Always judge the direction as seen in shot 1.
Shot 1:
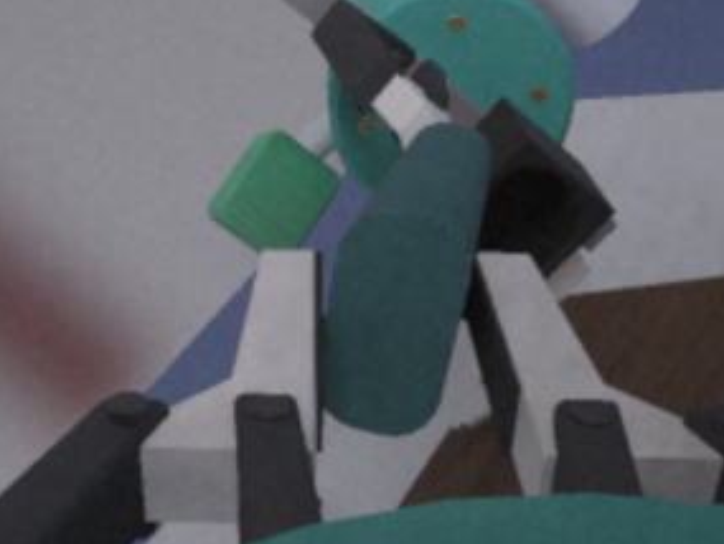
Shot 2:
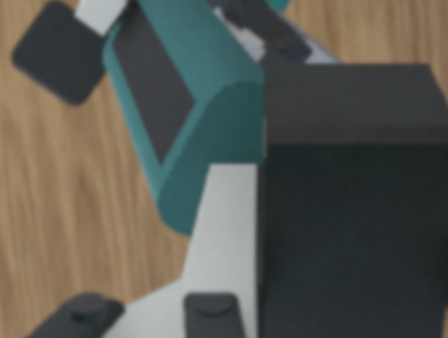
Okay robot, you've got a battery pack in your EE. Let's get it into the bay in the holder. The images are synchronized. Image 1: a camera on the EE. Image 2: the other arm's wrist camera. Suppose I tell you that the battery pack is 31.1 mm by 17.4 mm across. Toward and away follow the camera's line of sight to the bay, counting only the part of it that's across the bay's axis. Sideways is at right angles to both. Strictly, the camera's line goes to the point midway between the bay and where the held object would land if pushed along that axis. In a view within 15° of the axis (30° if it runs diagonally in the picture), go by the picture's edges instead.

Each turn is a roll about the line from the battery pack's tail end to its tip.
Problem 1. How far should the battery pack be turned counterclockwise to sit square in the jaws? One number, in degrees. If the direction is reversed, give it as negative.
9

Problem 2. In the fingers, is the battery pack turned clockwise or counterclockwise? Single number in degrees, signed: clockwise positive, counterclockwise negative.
9
